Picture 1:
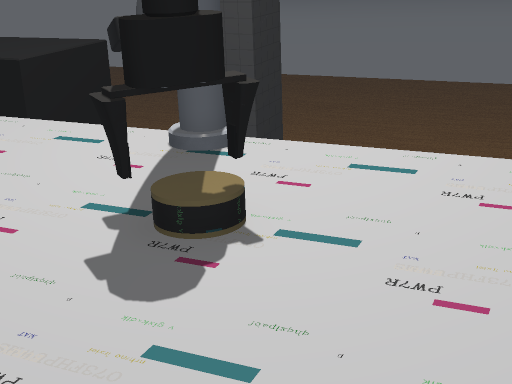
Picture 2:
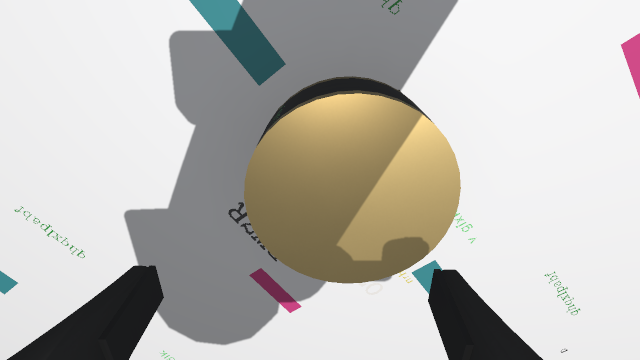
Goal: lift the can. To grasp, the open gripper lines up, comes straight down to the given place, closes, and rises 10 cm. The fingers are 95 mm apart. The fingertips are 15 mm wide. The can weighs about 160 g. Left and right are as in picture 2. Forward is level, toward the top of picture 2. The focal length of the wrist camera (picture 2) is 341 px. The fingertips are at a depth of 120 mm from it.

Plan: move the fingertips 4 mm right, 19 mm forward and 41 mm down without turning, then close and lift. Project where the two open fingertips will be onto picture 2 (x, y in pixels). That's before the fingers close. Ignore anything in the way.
[201, 180] and [420, 182]

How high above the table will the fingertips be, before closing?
20 mm

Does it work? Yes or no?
No

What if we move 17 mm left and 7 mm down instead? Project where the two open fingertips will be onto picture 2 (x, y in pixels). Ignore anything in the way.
[122, 267] and [377, 270]

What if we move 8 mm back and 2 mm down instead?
[167, 294] and [425, 298]

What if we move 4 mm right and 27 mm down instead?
[197, 236] and [423, 239]

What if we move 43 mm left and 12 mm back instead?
[52, 304] and [309, 308]

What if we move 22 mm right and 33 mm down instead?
[243, 228] and [460, 231]

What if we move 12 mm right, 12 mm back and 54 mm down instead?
[235, 224] and [421, 226]
